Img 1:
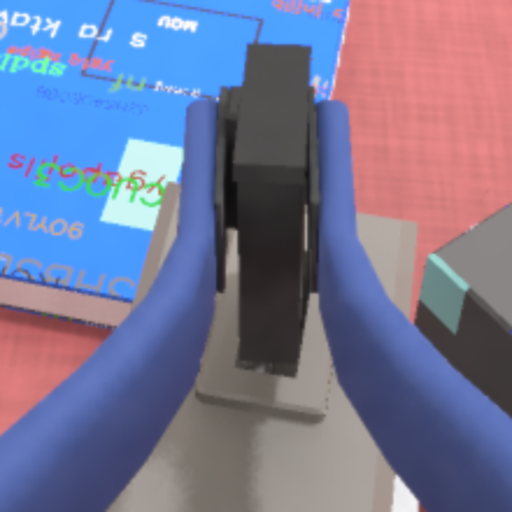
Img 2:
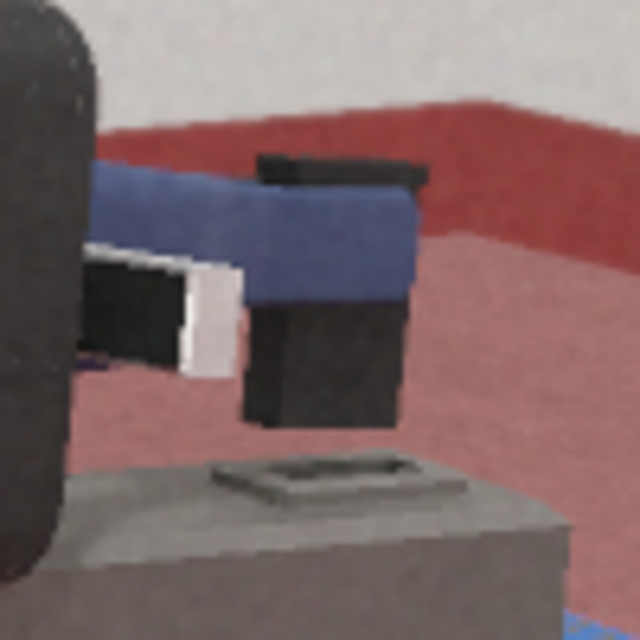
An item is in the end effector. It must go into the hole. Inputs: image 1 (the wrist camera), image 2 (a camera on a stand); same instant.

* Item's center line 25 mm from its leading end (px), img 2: (343, 163)
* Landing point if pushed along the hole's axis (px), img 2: (315, 469)
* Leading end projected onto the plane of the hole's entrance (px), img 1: (270, 329)
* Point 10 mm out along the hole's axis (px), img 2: (348, 364)
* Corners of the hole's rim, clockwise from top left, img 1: (259, 242), (316, 252), (296, 378), (234, 367)
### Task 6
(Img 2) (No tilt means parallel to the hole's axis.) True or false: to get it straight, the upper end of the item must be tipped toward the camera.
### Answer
True
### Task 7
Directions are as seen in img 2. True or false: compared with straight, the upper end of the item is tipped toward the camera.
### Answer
False
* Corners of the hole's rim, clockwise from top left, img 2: (254, 466), (387, 456), (426, 469), (292, 480)
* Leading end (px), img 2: (318, 426)
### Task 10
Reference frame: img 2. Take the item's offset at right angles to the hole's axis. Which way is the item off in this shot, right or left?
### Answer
It's off to the left.
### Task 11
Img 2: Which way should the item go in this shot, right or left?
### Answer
It should go right.
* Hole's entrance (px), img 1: (277, 307)
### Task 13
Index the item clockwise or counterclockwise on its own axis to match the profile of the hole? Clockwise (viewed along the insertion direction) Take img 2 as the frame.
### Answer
Clockwise
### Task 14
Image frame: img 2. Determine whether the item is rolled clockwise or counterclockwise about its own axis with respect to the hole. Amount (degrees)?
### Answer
Counterclockwise, 5.2°
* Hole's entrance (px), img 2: (340, 468)
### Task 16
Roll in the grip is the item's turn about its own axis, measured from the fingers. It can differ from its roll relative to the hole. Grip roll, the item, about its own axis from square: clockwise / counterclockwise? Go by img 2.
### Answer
Clockwise
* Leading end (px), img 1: (273, 303)
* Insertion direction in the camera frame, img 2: [-0.04, 0.97, 0.24]
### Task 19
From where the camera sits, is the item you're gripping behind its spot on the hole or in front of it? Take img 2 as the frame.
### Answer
In front
